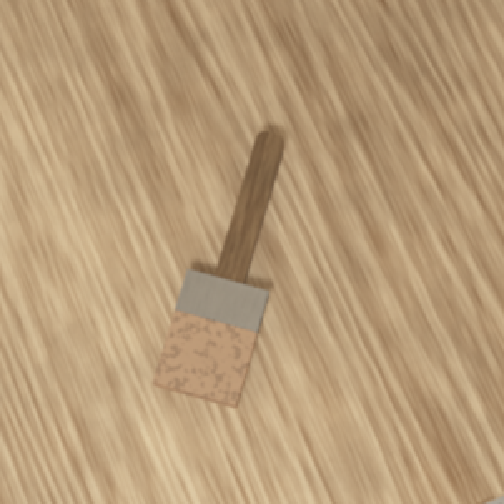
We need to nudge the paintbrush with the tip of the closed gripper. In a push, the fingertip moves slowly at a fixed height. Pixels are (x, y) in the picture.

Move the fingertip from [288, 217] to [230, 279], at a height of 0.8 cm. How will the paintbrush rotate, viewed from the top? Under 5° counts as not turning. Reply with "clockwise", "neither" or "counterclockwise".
counterclockwise
